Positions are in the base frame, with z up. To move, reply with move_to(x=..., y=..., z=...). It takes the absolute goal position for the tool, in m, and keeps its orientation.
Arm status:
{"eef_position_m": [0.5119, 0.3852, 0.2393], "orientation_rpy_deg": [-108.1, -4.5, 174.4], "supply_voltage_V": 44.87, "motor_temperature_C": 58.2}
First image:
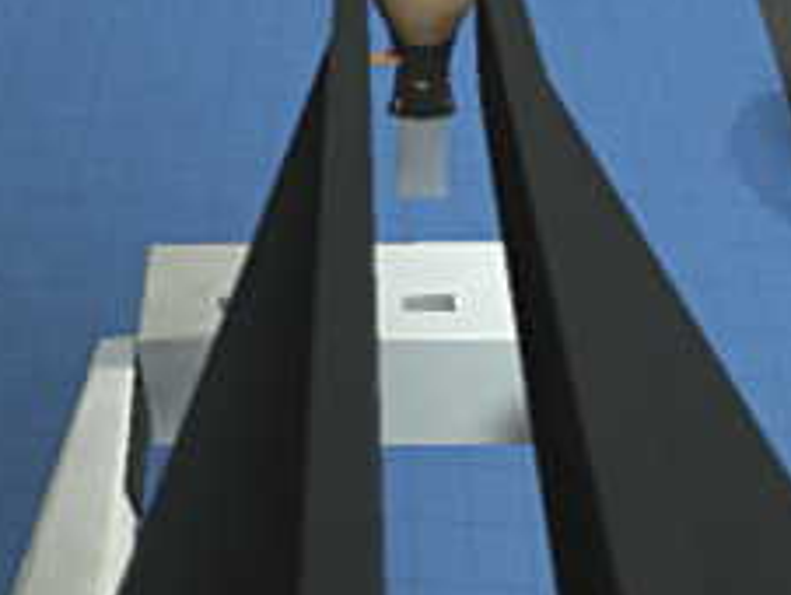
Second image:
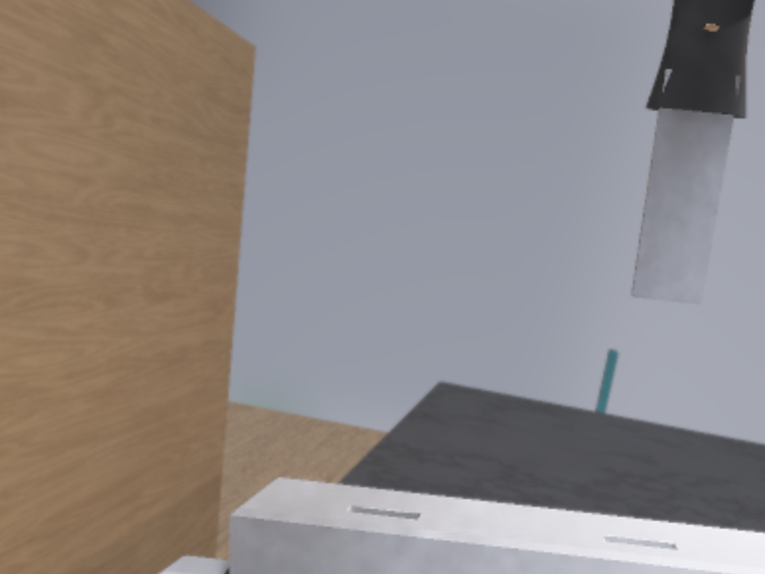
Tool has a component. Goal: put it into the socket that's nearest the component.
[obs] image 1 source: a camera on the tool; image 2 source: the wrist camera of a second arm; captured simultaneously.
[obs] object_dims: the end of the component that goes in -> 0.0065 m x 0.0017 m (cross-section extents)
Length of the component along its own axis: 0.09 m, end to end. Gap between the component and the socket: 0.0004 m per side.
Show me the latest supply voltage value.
44.87 V
